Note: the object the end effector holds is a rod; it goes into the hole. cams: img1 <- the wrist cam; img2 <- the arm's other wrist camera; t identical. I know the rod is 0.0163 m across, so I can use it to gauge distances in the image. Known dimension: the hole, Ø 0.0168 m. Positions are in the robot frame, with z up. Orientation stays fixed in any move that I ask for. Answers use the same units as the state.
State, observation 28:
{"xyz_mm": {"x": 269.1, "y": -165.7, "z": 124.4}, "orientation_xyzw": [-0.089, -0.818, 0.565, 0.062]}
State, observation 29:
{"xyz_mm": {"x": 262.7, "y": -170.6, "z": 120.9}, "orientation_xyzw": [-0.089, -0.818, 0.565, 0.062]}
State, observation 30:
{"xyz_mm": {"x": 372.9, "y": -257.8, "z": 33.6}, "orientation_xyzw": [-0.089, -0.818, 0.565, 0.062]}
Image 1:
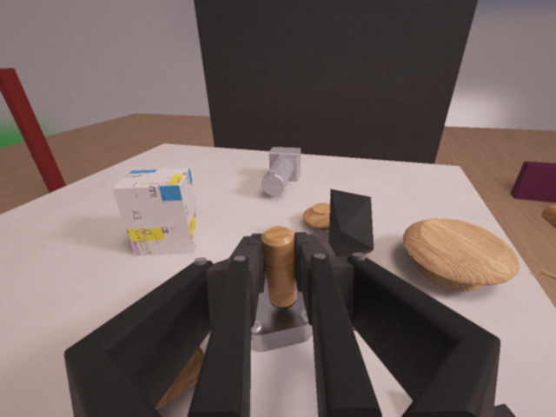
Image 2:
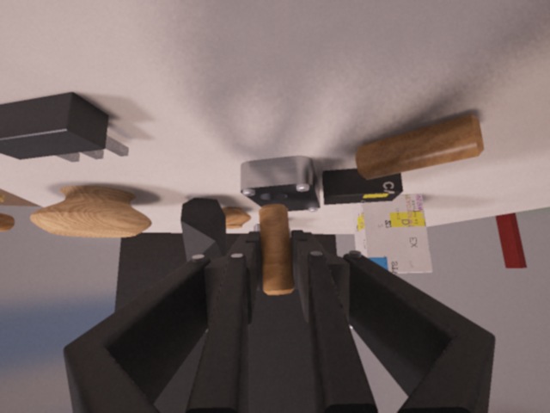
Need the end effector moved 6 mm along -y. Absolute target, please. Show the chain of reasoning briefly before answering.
Now at {"x": 372.9, "y": -257.8, "z": 33.6}
Move by {"x": 0.0, "y": -6.0, "z": 0.0}
x: 372.9 + 0.0 = 372.9
y: -257.8 - 6.0 = -263.8
z: 33.6 + 0.0 = 33.6
Answer: {"x": 372.9, "y": -263.8, "z": 33.6}
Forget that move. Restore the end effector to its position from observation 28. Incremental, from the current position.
{"x": -103.8, "y": 92.1, "z": 90.8}
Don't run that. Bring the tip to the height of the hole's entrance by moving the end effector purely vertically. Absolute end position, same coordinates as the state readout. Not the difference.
{"x": 372.9, "y": -257.8, "z": 26.1}
